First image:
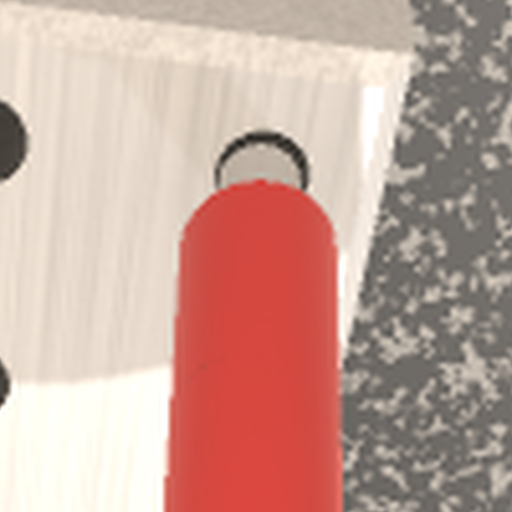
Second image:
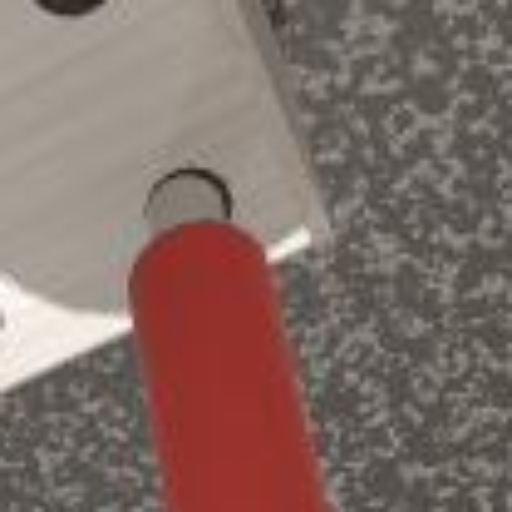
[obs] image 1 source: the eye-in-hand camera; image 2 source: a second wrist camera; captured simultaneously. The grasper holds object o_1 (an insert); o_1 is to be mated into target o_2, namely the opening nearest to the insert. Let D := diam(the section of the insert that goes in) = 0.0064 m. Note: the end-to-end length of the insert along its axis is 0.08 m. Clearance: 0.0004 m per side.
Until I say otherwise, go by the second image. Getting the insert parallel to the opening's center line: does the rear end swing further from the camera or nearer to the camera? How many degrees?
0°
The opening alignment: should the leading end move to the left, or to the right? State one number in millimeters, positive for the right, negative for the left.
0.4
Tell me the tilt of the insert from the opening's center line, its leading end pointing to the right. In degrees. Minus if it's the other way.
0
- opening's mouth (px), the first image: [262, 176]
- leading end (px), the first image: [259, 181]
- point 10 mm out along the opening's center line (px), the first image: [260, 249]
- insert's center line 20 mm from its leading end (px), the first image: [256, 335]
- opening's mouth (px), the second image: [189, 209]
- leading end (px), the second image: [184, 210]
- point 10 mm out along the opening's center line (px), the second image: [205, 285]
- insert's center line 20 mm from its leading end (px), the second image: [217, 371]
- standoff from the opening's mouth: 0.2 mm
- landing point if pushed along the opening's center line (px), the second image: [184, 209]
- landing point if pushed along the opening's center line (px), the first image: [259, 180]
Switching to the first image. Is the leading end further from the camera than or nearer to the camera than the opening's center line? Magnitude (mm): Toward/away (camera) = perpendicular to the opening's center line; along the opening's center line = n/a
0.4 mm further
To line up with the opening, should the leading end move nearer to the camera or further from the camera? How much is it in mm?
0.4 mm nearer
